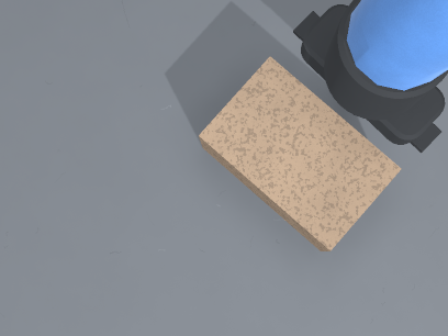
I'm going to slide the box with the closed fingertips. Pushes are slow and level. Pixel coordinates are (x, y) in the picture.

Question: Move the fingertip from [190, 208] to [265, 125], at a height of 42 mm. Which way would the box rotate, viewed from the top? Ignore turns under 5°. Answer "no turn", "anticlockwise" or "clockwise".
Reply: clockwise
